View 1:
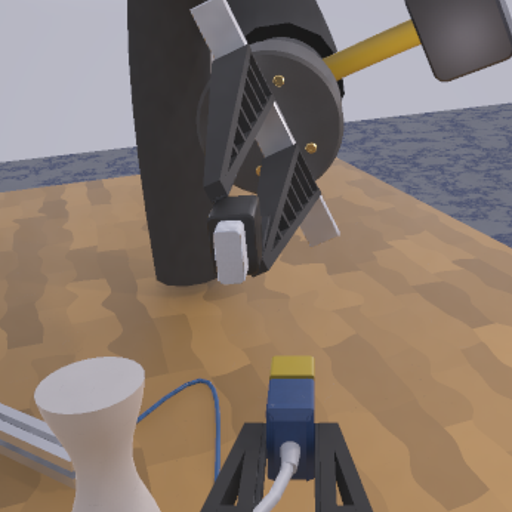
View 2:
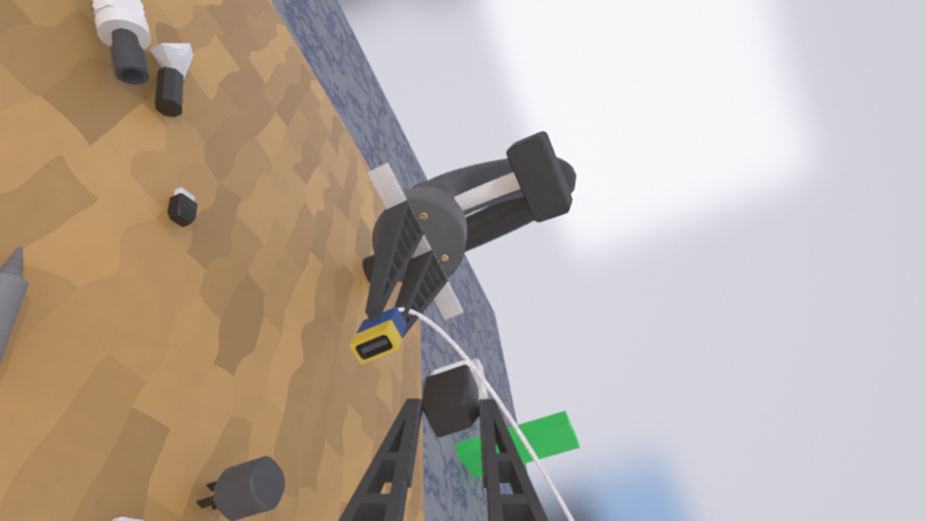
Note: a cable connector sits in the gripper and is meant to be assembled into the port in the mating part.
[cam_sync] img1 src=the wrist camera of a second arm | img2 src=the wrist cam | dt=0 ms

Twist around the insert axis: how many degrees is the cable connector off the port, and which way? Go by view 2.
3.7°, clockwise

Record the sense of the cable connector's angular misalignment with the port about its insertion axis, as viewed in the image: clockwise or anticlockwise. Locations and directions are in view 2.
clockwise

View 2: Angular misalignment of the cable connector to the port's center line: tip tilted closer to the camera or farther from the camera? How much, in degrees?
2.1° farther

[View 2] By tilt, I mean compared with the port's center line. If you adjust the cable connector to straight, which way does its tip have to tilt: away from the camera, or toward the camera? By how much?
Toward the camera, 2.1 degrees

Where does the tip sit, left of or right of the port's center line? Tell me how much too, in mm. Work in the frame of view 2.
33 mm right

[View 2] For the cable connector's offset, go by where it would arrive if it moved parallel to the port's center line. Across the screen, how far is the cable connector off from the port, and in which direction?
33 mm to the right

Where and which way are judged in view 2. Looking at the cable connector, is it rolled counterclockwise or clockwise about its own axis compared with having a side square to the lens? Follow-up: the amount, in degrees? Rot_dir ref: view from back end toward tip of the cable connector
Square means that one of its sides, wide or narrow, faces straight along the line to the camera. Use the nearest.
24.3° counterclockwise

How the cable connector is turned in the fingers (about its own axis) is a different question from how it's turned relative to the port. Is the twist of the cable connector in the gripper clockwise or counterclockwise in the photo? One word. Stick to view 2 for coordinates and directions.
counterclockwise

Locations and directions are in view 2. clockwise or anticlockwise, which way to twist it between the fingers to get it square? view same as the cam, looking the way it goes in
clockwise
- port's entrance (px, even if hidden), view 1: [293, 388]
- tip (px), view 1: [229, 258]
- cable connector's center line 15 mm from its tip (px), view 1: [236, 236]
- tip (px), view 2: [452, 372]
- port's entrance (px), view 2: [374, 347]
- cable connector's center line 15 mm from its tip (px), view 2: [451, 395]
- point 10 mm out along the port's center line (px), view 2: [368, 360]
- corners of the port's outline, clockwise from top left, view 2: [353, 346], [385, 333], [394, 348], [362, 361]
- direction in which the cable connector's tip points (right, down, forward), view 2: [0.00, -0.31, 0.95]
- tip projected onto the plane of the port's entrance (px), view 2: [454, 353]
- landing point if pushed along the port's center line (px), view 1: [222, 279]

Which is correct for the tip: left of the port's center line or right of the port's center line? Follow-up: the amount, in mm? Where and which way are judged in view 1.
21 mm left

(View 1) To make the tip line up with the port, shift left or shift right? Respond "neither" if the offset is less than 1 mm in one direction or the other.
right
